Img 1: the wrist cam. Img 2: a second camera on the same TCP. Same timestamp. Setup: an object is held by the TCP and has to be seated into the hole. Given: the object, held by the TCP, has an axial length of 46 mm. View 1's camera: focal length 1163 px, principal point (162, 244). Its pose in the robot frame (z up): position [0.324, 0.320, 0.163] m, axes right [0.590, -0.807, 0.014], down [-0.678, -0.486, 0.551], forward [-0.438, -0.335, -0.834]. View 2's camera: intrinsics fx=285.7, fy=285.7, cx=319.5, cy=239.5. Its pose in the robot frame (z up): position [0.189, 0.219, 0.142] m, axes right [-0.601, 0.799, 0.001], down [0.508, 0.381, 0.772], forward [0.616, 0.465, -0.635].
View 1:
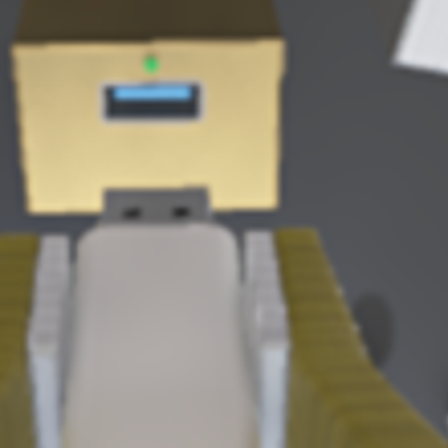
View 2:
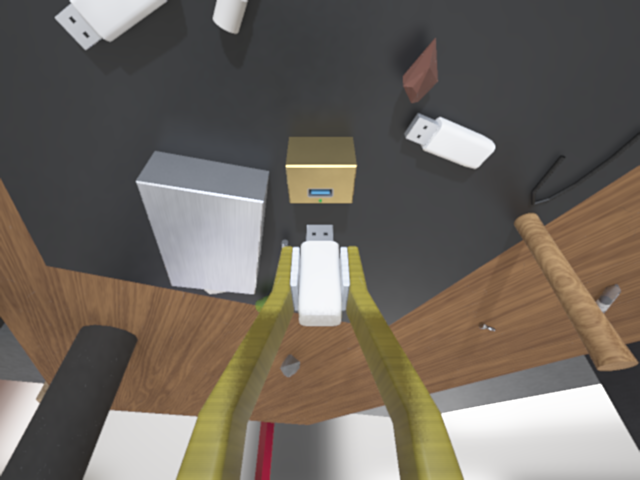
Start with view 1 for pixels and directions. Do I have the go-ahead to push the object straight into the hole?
Yes. It's lined up and straight, so slide it straight in.
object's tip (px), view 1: (156, 202)
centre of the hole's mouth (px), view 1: (152, 102)
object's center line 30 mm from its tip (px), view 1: (159, 375)
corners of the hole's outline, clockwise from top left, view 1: (102, 85), (200, 83), (200, 119), (104, 121)
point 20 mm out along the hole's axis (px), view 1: (153, 179)
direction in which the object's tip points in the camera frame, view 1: [-0.01, -0.55, 0.83]
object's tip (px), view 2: (319, 227)
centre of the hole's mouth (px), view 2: (320, 192)
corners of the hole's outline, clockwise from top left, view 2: (308, 189), (332, 189), (332, 196), (308, 196)
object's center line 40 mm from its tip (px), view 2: (320, 305)
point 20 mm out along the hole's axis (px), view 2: (320, 220)
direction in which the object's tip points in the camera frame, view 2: [0.00, -0.77, 0.64]
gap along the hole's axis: 25 mm
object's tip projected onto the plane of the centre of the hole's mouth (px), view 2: (319, 192)
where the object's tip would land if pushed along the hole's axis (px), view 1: (154, 102)
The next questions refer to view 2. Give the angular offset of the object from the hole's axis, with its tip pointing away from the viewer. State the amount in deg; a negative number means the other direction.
0
